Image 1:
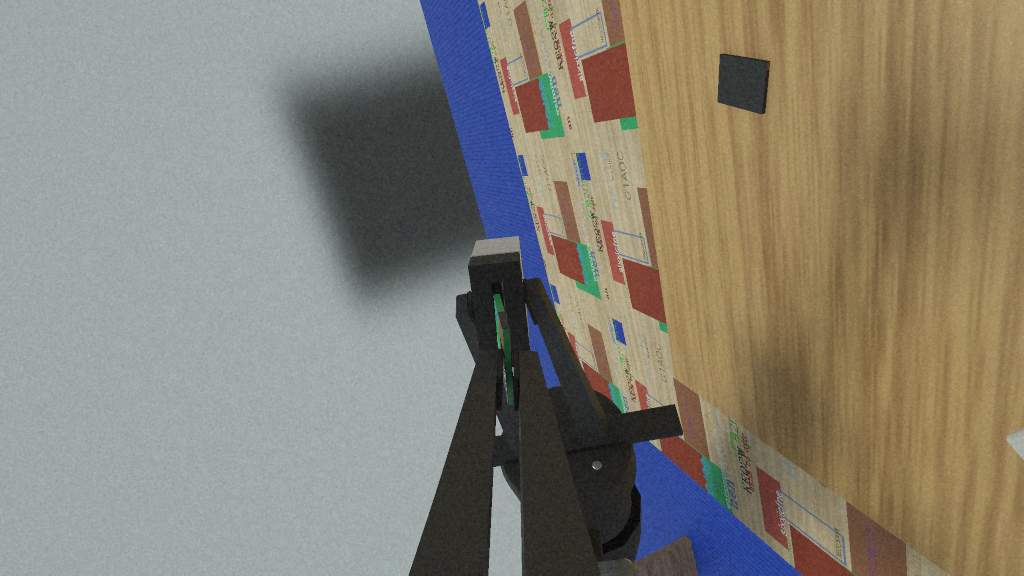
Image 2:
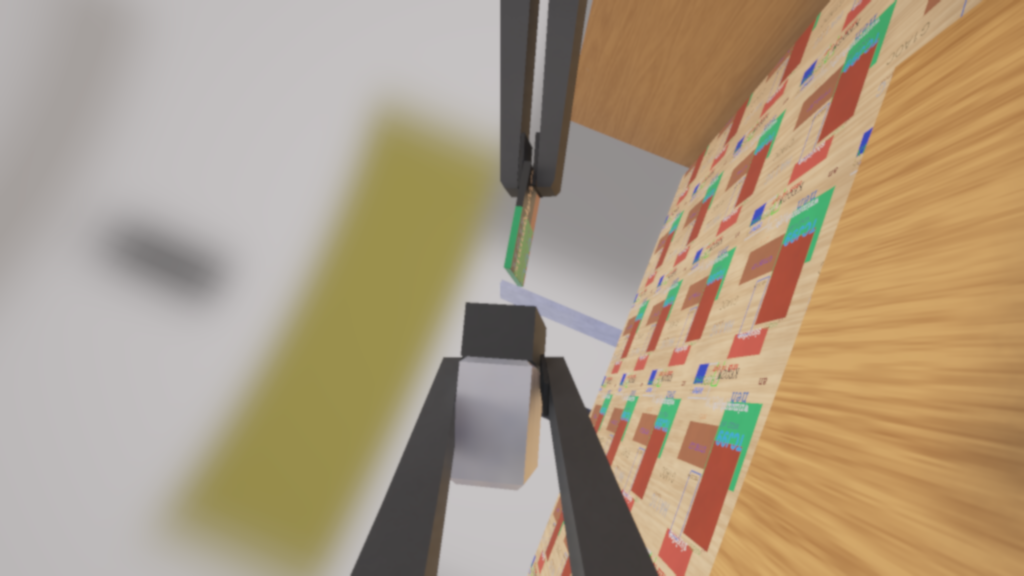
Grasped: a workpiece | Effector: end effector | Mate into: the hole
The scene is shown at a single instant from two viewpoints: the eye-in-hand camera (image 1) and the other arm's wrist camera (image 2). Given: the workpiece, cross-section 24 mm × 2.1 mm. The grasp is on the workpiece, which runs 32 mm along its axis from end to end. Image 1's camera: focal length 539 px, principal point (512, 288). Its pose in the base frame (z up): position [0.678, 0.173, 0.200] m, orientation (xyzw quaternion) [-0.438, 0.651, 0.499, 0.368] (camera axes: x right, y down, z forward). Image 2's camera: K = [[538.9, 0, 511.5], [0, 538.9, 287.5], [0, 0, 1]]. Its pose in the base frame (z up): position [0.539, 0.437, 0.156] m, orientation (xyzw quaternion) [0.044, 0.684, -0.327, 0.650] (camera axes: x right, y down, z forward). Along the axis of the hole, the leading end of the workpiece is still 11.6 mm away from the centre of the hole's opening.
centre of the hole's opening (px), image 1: (500, 317)
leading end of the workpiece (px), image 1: (499, 327)
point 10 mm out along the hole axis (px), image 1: (499, 327)
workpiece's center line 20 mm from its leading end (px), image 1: (504, 350)
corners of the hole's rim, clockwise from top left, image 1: (491, 283), (501, 282), (509, 349), (499, 350)
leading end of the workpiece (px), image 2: (514, 278)
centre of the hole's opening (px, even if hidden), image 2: (510, 316)
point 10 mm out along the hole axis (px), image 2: (513, 283)
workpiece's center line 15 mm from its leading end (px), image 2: (523, 230)
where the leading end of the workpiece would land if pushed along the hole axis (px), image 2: (511, 316)
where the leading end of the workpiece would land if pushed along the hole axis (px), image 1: (500, 315)
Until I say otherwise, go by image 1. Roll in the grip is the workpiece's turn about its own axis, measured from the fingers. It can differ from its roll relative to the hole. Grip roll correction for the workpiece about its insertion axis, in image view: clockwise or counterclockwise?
clockwise
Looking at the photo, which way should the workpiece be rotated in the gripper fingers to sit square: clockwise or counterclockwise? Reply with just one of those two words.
clockwise
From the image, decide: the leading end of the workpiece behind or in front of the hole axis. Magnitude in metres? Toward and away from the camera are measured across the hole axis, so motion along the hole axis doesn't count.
in front, 0.0004 m
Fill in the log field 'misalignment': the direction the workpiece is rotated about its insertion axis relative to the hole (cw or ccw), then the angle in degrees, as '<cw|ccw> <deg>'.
cw 2
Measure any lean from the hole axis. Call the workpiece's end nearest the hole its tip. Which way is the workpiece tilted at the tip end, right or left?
Left
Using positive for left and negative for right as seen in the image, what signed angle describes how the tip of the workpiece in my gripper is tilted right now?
6°
